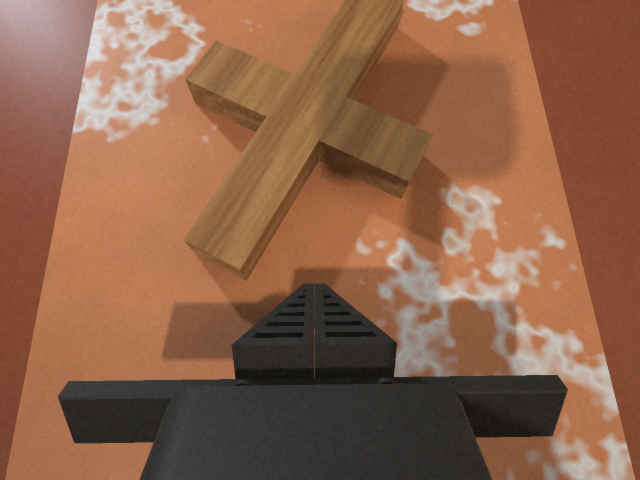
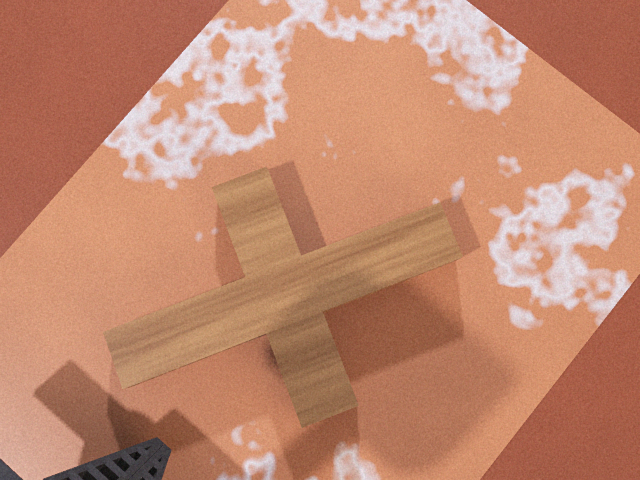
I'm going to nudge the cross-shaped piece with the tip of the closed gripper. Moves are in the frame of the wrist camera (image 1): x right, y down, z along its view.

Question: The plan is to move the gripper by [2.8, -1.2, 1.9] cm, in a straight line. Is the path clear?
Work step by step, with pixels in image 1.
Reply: Path of the gripper's tip: [314, 302] to [386, 264]
Height above the table: 0.8 cm to -0.5 cm
After 0.9 cm, a finger hits the table at [333, 310].
Answer: No.

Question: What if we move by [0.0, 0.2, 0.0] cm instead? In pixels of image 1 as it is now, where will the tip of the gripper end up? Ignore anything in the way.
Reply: [314, 308]

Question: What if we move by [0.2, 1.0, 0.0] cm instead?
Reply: [320, 331]

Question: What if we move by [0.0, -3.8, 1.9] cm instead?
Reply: [314, 200]

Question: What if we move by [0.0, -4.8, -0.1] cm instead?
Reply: [314, 165]
